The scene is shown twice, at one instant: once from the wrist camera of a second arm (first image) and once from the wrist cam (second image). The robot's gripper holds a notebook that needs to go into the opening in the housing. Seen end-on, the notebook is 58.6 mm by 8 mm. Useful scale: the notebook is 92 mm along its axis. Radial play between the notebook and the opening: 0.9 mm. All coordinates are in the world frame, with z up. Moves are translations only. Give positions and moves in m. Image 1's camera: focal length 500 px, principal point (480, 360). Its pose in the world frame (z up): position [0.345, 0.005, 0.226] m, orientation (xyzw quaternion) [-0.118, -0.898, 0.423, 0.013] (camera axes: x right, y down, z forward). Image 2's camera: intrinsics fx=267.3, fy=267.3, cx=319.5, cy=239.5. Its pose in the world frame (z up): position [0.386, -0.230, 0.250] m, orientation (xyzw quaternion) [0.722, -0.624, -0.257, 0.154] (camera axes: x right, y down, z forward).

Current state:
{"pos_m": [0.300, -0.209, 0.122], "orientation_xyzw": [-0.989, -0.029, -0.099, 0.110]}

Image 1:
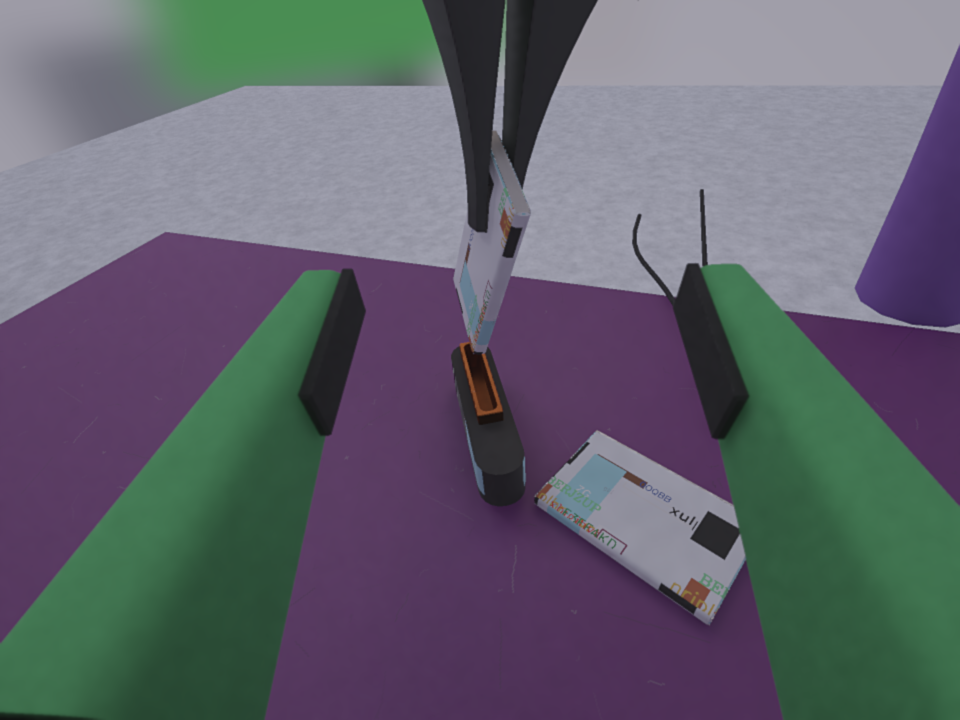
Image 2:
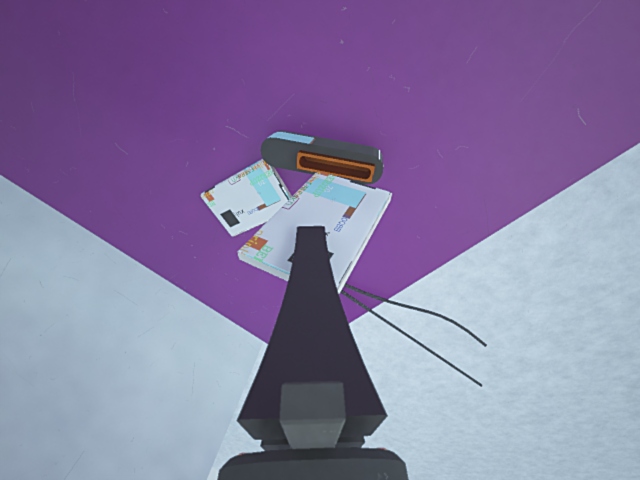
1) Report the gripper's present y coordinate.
-0.209 m
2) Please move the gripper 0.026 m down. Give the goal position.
[0.300, -0.209, 0.096]
